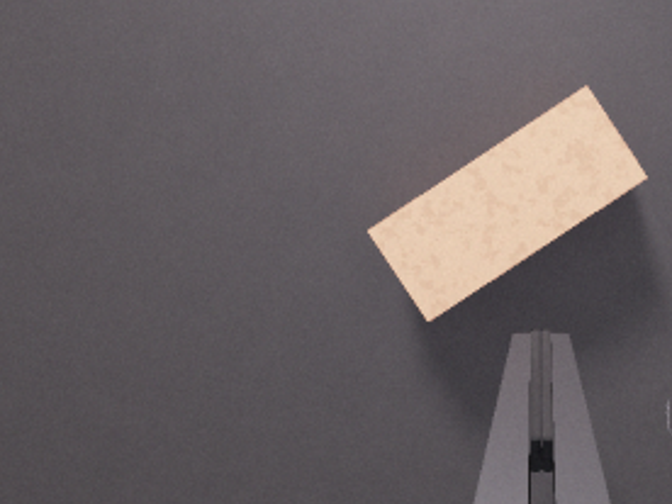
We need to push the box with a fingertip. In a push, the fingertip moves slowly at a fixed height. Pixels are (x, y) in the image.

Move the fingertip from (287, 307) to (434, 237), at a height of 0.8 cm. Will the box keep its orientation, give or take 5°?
Yes.
